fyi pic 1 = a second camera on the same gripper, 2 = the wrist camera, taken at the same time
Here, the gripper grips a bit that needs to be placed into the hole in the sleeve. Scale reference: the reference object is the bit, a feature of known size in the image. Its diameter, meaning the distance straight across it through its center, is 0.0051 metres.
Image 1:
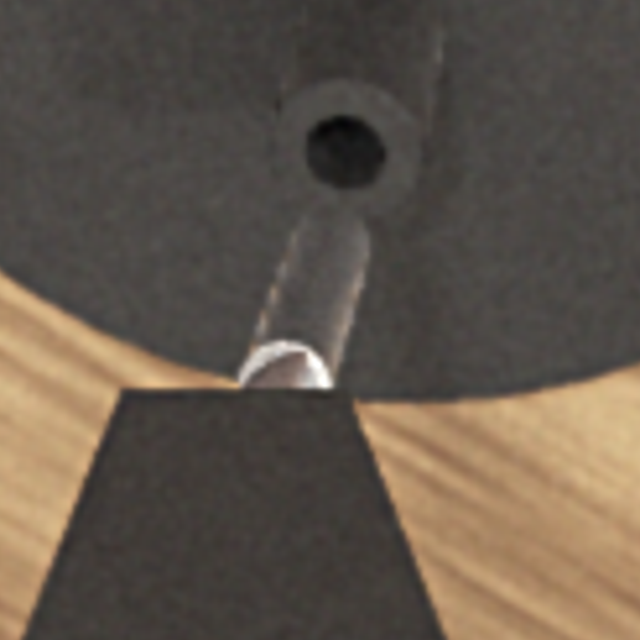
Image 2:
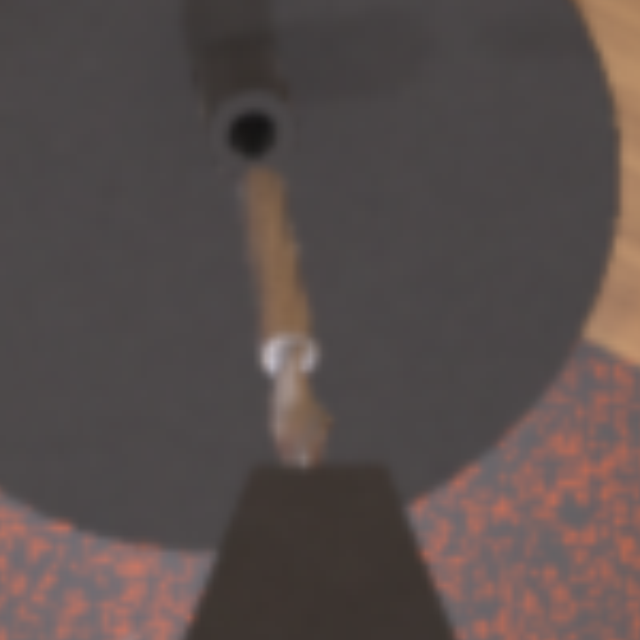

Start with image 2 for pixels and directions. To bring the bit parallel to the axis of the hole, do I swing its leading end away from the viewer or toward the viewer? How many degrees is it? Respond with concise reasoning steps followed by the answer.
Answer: Leading end at (260, 185)
30 mm back along its center line: (291, 369)
If it were straight, that would be at (295, 311)
The difference has a component of 57.3 px away from the viewer
At about 9.78 px/mm, that's 57.3 / 9.78 = 5.9 mm
Its tail end leans asin(5.9 / 30) = 11° that way, so its leading end points toward the viewer
So: 11° away
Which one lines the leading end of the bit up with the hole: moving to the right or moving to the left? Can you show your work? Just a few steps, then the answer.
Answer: Leading end at (260, 185), hole at (253, 135)
Gap along the axis ≈ 13.5 mm
Pushed straight in, it lands at (248, 139)
Its miss has a component of 6.2 px to the left
Scale that way ≈ 8.93 px/mm
Offset = 6.2 / 8.93 = 0.7 mm
So: Right
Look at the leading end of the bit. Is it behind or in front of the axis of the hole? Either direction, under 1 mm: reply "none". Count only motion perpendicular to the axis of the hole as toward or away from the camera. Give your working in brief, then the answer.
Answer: Image 2: leading end at (260, 185), hole at (253, 135)
Image 1: leading end at (331, 243), hole at (344, 154)
Let g be the gap along the axis, d the offset away from image 2's camera, and s the offset to the right in image 2
s ≈ -0.7 mm
In image 2 it looks 5.4 mm out along the axis: 0.37 g + 0.93 d = 5.4
In image 1 it looks 5.6 mm out along the axis: 0.46 g - 0.8 d + 0.38 s = 5.6
Solving: g = 13.5 mm, d = 0.4 mm
So: none
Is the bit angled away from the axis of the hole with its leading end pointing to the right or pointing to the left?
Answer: Right
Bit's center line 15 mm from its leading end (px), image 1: (308, 314)
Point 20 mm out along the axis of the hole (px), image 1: (310, 300)
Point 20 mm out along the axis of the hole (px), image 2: (273, 205)
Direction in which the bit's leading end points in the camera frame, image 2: [-0.12, -0.46, 0.88]
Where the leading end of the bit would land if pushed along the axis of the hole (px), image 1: (352, 148)
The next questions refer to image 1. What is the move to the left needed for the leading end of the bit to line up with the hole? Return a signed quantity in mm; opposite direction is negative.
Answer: 0.5
